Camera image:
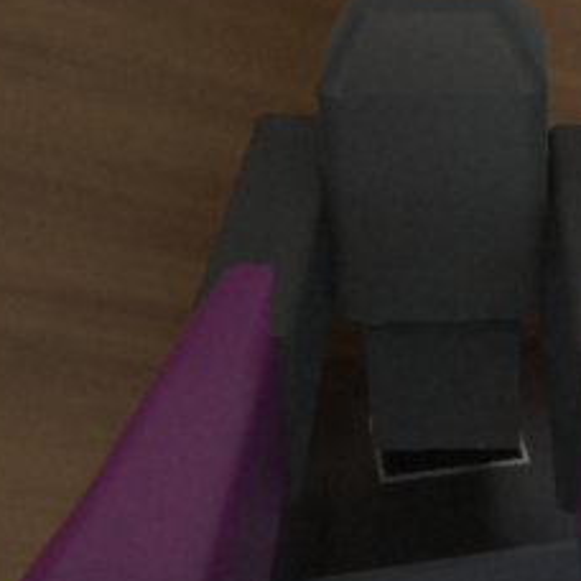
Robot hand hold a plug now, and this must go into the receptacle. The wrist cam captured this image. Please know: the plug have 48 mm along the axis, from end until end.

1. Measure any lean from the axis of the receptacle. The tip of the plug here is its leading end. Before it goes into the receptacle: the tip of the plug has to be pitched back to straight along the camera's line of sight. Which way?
Away from the lens
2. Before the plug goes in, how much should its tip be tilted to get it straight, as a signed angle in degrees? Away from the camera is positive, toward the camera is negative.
+5°
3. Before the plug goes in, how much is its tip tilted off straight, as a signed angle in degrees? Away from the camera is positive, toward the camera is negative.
-5°
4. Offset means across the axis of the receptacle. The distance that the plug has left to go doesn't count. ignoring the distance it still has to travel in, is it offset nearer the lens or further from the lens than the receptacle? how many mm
nearer the lens, 4 mm
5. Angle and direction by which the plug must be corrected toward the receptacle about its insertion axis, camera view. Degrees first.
13° counterclockwise
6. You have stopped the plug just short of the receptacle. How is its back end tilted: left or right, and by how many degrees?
Left, 5°
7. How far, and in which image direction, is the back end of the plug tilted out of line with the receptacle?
5° to the left
